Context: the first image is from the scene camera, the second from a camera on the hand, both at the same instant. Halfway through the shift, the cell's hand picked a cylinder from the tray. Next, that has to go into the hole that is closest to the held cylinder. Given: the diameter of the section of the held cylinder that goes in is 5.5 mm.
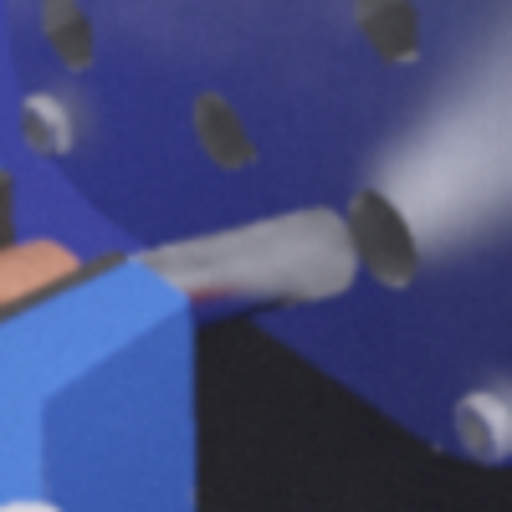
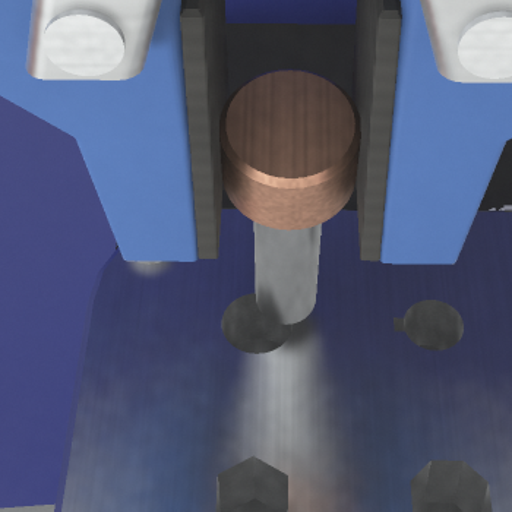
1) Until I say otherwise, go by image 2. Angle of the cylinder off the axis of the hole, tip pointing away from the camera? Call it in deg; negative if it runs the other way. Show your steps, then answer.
Tip at (285, 296)
20 mm back along its center line: (288, 184)
If it were straight, that would be at (286, 146)
The difference has a component of 34.8 px towards the camera
At about 9.62 px/mm, that's 34.8 / 9.62 = 3.6 mm
Its tail end leans asin(3.6 / 20) = 10° that way, so its tip points away from the camera
Answer: +10
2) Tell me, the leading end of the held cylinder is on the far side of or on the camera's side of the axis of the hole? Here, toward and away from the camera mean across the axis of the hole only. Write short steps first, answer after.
Image 2: tip at (285, 296), hole at (257, 322)
Image 1: tip at (326, 250), hole at (382, 238)
Let g be the gap along the axis, d the offset away from image 2's camera, and s the offset to the right in image 2
s ≈ 2.6 mm
In image 2 it looks 2.3 mm out along the axis: 0.56 g + 0.83 d - 0.02 s = 2.3
In image 1 it looks 3.5 mm out along the axis: 0.84 g + 0.36 d + 0.42 s = 3.5
Solving: g = 2.3 mm, d = 1.3 mm
Answer: Far side
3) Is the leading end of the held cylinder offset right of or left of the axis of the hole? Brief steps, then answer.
Tip at (285, 296), hole at (257, 322)
Gap along the axis ≈ 2.4 mm
Pushed straight in, it lands at (285, 311)
Its miss has a component of 28.6 px right
Scale that way ≈ 10.88 px/mm
Offset = 28.6 / 10.88 = 2.6 mm
Answer: Right
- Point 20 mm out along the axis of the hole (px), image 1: (135, 355)
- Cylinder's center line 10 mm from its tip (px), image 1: (206, 282)
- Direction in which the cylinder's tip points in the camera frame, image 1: [0.80, -0.17, 0.58]
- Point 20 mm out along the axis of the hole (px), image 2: (253, 178)
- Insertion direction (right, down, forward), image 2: [0.01, 0.72, 0.69]
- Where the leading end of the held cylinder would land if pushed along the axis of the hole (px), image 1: (355, 237)
